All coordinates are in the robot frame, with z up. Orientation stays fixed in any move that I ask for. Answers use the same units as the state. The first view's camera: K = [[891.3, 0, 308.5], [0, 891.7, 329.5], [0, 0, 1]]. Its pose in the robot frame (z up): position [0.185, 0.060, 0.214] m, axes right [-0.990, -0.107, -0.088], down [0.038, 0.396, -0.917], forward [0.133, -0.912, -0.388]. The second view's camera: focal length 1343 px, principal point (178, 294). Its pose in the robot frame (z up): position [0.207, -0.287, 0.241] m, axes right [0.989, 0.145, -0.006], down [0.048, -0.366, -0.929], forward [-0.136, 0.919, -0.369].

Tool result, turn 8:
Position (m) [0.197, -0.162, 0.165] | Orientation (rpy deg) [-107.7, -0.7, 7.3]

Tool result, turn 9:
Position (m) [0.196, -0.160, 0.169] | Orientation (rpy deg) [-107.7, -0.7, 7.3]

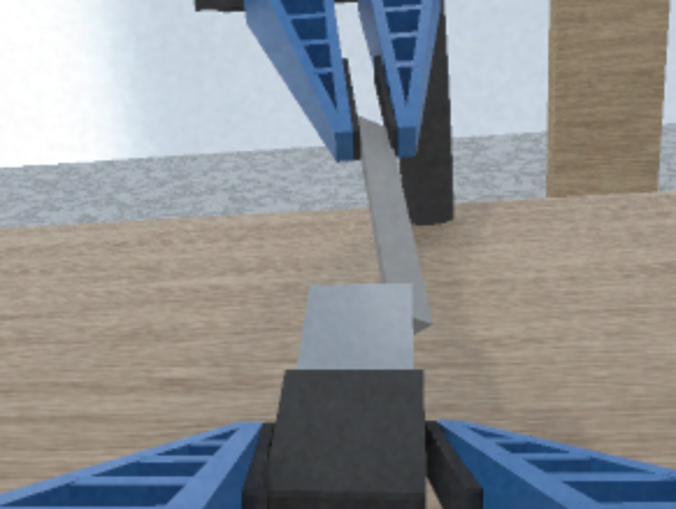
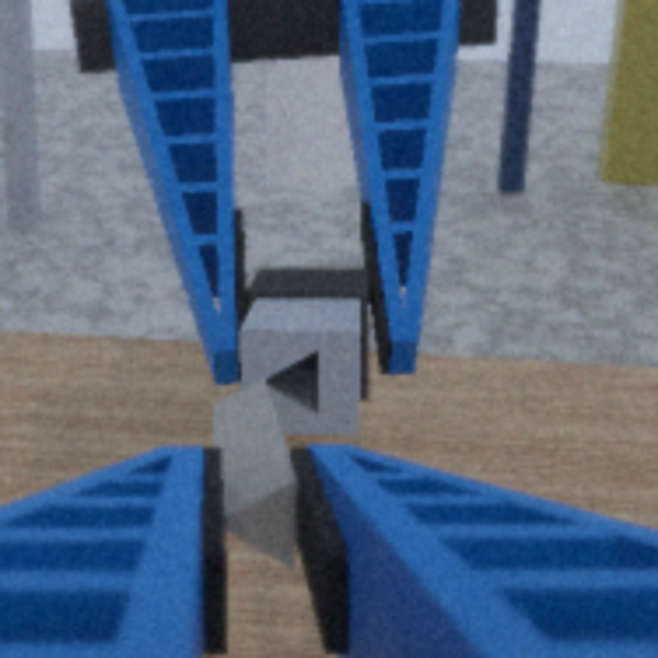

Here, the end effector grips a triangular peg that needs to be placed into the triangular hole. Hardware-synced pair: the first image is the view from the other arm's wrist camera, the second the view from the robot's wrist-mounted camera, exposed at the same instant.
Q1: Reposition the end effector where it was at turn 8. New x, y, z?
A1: [0.197, -0.162, 0.165]
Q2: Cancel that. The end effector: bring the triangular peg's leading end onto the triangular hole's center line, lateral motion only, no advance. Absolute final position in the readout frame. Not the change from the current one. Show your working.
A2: Now at [0.196, -0.160, 0.169]
Move by [0.008, 0.001, 0.003]
x: 0.196 + 0.008 = 0.204
y: -0.160 + 0.001 = -0.159
z: 0.169 + 0.003 = 0.172
Answer: [0.204, -0.159, 0.172]
